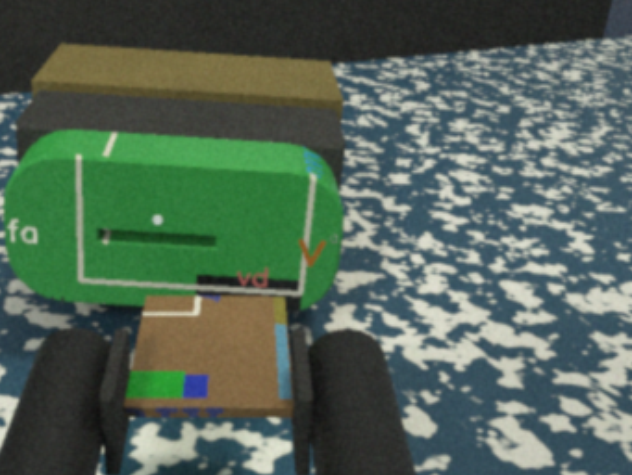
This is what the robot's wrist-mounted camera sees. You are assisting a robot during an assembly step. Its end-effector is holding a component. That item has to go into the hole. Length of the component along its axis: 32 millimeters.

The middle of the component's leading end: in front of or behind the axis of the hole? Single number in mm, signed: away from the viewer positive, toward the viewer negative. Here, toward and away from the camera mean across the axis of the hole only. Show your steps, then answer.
Leading end at (215, 300), hole at (157, 239)
Gap along the axis ≈ 31.3 mm
Pushed straight in, it lands at (219, 225)
Its miss has a component of 21.6 px toward the viewer
Scale that way ≈ 4.37 px/mm
Offset = 21.6 / 4.37 = 4.9 mm
=> -4.9
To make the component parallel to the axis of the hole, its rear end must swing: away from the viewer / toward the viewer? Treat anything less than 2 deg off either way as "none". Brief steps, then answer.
If it were straight, the component would be seen about 30° from end-on
It's seen about 30° from end-on
Its rear end leans 30 - 30 = 0°
=> none
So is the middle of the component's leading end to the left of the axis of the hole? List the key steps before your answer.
Leading end at (215, 300), hole at (157, 239)
Gap along the axis ≈ 31.3 mm
Pushed straight in, it lands at (219, 225)
Its miss has a component of 60.2 px to the right
Scale that way ≈ 4.84 px/mm
Offset = 60.2 / 4.84 = 12.4 mm
=> No
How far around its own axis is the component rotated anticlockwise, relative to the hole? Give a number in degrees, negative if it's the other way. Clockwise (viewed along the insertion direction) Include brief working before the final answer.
Across its leading end, its midline runs from (146, 300) to (284, 301)
Matched to the hole, that would run from (146, 296) to (284, 305)
So it's rolled about 4° anticlockwise
=> 4
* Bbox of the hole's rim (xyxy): [98, 230, 216, 248]
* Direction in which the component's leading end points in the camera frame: [0.01, -0.45, 0.89]
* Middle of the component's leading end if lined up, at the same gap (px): (141, 316)
